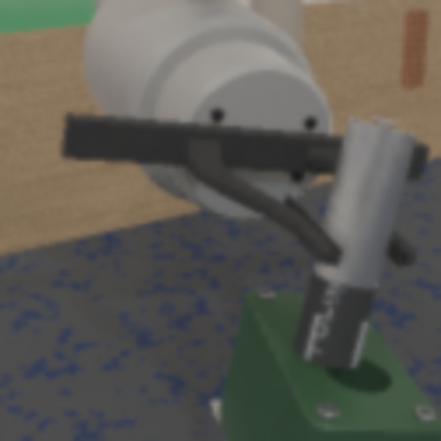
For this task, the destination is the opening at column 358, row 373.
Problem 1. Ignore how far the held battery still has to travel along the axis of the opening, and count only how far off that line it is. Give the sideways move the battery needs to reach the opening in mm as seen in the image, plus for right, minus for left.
+10.1 mm
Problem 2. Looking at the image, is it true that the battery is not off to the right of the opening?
Yes
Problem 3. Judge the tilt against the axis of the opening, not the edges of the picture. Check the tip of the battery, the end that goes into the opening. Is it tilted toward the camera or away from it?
Toward the camera
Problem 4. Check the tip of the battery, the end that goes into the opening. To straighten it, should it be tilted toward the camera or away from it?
Away from it
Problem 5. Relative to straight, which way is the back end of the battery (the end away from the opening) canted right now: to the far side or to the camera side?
Far side
